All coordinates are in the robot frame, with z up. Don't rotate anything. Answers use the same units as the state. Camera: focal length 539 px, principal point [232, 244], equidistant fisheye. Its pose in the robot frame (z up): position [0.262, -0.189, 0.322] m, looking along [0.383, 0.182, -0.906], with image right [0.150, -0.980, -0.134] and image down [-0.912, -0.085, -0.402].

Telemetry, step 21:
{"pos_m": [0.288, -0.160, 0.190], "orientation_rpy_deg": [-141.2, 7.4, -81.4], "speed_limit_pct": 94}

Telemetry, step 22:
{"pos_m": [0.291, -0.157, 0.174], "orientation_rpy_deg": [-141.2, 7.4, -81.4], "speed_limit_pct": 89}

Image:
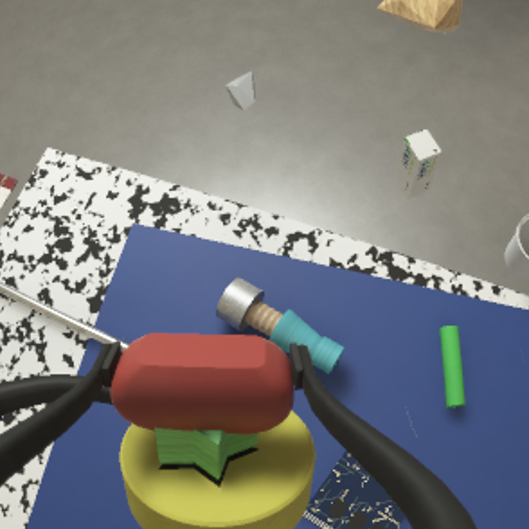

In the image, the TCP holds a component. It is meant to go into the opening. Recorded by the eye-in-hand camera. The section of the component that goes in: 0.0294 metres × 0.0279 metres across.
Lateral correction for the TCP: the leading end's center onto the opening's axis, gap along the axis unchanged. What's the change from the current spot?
[0.000, 0.000, 0.000]
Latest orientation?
[-141.2, 7.4, -81.4]
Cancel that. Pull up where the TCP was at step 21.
[0.288, -0.160, 0.190]
